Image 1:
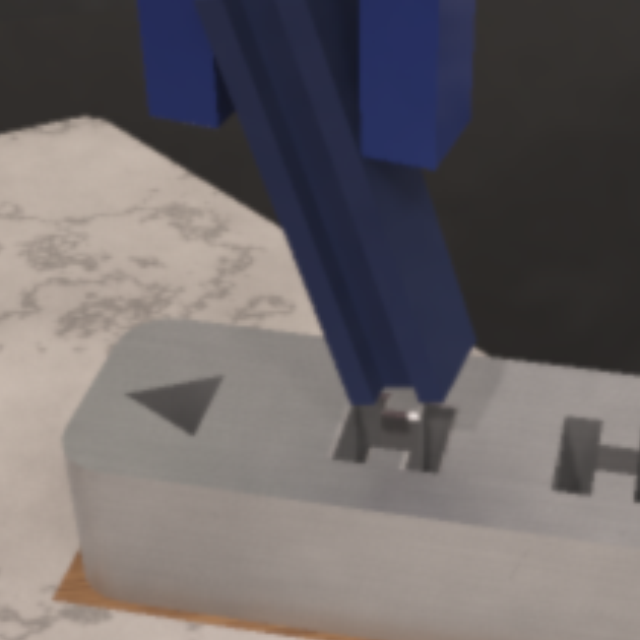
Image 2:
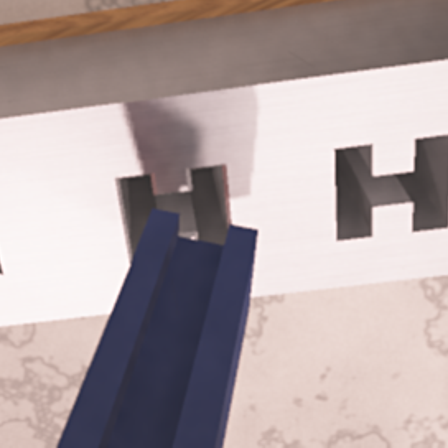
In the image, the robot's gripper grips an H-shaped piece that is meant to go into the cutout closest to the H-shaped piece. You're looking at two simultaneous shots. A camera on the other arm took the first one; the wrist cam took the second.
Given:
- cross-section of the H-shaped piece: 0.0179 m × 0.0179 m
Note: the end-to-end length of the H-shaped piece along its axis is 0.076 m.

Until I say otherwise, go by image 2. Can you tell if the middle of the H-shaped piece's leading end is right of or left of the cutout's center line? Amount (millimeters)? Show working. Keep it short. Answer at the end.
Leading end at [202, 256], cutout at [176, 215]
Gap along the axis ≈ 12.3 mm
Pushed straight in, it lands at [194, 212]
Its miss has a component of 18.8 px right
Scale that way ≈ 5.34 px/mm
Offset = 18.8 / 5.34 = 3.5 mm
Final answer: right, 3.5 mm
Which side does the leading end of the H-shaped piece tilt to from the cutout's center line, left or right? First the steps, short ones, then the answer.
Leading end at [202, 256]
30 mm back along its center line: [161, 398]
If it were straight, that would be at [229, 401]
The difference has a component of 66.3 px left
At about 7.22 px/mm, that's 66.3 / 7.22 = 9.2 mm
Its rear end leans asin(9.2 / 30) = 18° that way, so its leading end points right
Final answer: right
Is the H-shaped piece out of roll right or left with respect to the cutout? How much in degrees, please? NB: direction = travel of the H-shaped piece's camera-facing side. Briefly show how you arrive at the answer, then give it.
Across its leading end, its midline runs from [157, 246] to [249, 265]
Matched to the cutout, that would run from [157, 251] to [249, 260]
So it's rolled about 9° right
Final answer: right, 9°
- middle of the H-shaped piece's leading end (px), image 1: [415, 377]
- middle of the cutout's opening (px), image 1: [395, 430]
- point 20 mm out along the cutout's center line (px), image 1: [395, 340]
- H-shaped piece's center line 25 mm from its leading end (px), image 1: [372, 256]
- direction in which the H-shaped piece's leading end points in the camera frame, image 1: [0.28, 0.79, 0.55]
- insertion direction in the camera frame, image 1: [-0.02, 0.78, 0.63]
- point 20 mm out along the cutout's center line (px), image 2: [187, 291]
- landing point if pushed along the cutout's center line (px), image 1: [414, 431]
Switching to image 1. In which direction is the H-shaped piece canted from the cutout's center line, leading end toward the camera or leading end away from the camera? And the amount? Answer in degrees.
toward, 4°
